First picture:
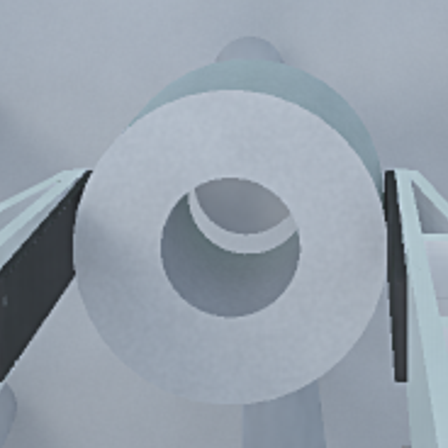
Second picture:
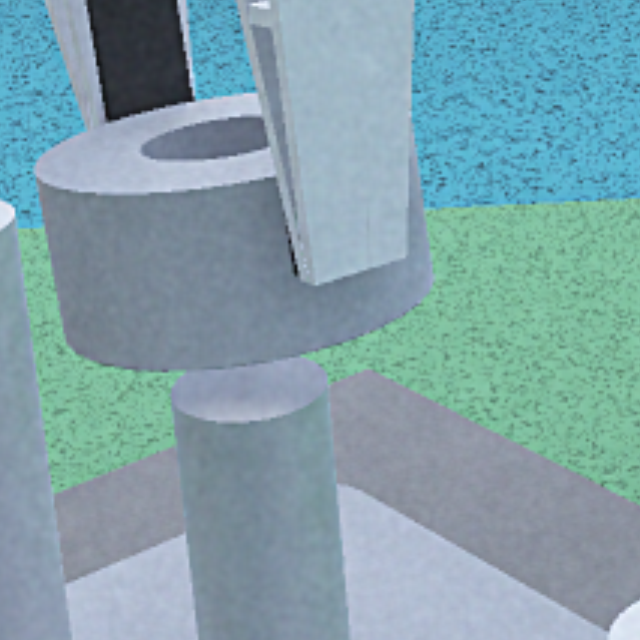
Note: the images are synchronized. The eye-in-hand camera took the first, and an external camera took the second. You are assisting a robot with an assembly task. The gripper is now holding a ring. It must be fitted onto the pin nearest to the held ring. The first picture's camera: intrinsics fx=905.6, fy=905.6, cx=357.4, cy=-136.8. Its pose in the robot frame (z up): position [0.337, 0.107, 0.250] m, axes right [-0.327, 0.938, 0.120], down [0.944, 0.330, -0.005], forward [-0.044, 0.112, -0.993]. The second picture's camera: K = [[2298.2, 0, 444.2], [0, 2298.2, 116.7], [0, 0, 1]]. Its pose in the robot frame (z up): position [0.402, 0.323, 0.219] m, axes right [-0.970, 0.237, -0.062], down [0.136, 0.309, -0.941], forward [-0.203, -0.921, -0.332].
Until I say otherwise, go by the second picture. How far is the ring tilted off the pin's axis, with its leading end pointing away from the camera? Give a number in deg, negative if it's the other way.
-6
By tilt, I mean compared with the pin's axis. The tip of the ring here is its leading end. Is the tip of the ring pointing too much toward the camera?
Yes
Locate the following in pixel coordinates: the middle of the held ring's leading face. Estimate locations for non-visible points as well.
x=250, y=304
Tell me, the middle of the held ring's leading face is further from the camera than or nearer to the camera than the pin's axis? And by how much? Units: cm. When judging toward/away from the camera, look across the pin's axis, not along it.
Further, 0.1 cm
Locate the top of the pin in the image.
x=249, y=386
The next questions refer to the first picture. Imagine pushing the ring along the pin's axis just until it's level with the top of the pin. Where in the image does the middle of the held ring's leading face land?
x=248, y=172
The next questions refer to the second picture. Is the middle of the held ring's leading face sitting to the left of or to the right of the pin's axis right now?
Right
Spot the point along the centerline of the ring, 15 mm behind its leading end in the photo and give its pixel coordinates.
x=226, y=154
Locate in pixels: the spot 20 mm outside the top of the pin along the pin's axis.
x=229, y=193
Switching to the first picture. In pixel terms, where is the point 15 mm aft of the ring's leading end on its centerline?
x=232, y=241
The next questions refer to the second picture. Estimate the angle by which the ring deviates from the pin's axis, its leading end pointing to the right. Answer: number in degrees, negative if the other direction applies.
3
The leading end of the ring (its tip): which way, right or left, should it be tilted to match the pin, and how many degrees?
Left, 3°
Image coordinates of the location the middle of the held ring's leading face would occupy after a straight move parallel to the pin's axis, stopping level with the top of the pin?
x=257, y=382
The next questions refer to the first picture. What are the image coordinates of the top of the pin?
x=249, y=180
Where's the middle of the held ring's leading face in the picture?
x=248, y=193
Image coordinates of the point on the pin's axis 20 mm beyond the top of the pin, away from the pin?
x=249, y=237
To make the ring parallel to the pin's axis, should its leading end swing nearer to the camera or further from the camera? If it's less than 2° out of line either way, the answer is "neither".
neither
